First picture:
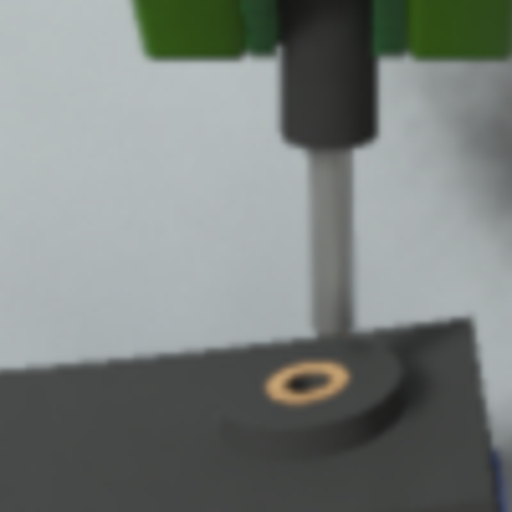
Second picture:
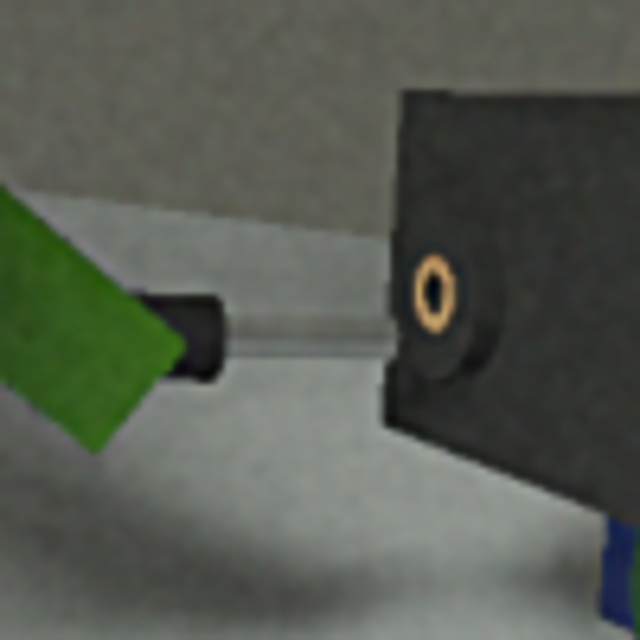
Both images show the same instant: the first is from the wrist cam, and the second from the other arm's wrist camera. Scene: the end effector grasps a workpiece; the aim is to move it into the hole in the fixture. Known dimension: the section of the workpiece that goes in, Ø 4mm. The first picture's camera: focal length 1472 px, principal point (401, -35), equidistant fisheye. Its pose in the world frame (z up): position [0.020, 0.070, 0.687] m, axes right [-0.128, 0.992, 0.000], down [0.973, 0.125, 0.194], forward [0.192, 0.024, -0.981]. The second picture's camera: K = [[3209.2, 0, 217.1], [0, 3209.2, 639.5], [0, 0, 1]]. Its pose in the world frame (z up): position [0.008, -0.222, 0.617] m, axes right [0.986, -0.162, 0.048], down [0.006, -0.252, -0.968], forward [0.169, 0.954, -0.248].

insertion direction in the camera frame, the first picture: [0.15, 0.97, 0.19]
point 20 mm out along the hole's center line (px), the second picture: (241, 296)
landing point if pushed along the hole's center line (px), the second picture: (418, 338)
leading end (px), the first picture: (332, 331)
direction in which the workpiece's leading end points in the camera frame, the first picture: [0.00, 0.98, 0.20]
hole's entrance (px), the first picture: (307, 382)
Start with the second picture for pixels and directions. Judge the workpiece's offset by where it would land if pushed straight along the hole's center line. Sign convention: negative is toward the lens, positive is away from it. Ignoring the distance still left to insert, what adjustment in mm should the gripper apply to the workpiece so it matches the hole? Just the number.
-3.1
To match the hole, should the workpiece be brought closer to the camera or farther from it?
Closer
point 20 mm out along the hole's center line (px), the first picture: (265, 163)
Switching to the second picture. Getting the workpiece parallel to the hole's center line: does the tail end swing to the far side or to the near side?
near side
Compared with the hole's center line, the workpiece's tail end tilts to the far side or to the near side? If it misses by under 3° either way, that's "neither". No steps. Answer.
far side
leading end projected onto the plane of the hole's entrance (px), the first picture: (337, 354)
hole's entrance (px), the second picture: (434, 293)
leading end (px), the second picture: (397, 338)
